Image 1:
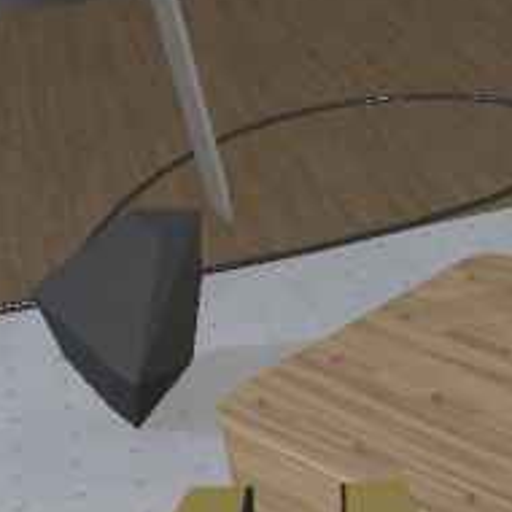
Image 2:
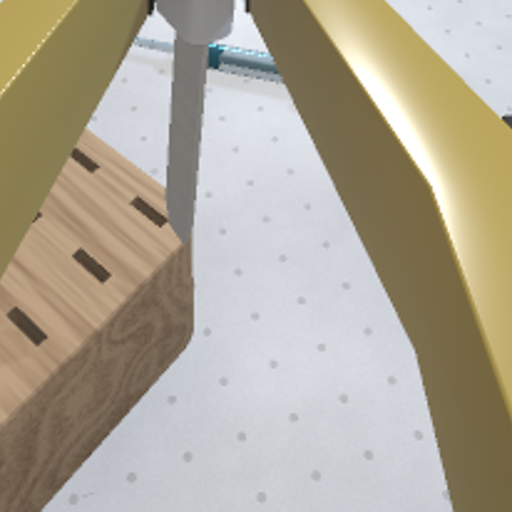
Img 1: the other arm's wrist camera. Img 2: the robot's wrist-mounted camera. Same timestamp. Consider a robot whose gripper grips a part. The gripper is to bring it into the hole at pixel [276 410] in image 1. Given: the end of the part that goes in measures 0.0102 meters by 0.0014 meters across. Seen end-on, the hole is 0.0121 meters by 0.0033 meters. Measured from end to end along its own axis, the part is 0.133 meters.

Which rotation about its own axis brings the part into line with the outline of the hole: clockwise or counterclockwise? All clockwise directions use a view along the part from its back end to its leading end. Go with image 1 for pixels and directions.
Counterclockwise

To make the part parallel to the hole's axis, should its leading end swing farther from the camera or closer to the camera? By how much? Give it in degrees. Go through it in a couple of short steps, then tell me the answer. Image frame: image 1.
Leading end at (223, 213)
30 mm back along its center line: (182, 63)
If it were straight, that would be at (194, 57)
The difference has a component of 3.3 px closer to the camera
At about 1.59 px/mm, that's 3.3 / 1.59 = 2.1 mm
Its back end leans asin(2.1 / 30) = 4° that way, so its leading end points farther from the camera
So: Closer, 4 degrees

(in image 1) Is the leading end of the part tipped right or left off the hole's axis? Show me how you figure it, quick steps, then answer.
Leading end at (223, 213)
30 mm back along its center line: (182, 63)
If it were straight, that would be at (194, 57)
The difference has a component of 13.2 px left
At about 5.54 px/mm, that's 13.2 / 5.54 = 2.4 mm
Its back end leans asin(2.4 / 30) = 5° that way, so its leading end points right
So: Right

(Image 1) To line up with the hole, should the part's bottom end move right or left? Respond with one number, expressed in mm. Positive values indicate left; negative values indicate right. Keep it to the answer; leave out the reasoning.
-3.5

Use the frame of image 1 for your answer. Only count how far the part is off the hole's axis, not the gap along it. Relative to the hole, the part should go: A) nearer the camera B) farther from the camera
A
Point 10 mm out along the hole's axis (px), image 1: (268, 364)
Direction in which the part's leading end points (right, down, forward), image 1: [0.18, 0.73, 0.66]
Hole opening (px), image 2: (148, 211)
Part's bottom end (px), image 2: (177, 233)
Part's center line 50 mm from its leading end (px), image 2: (189, 68)
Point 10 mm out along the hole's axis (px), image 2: (147, 189)
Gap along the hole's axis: 29.4 mm
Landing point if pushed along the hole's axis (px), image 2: (179, 302)
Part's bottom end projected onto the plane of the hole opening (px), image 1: (247, 347)

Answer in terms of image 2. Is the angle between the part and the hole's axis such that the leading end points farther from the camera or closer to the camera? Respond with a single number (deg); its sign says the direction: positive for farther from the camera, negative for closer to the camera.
-5

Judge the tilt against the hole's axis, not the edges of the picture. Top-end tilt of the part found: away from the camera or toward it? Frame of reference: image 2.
The top end is tilted 5° away from the camera.

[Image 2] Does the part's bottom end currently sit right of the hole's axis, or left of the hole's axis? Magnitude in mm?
Right, 6.8 mm

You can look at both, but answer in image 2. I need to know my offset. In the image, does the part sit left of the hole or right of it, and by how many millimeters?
Right of it, 6.8 mm
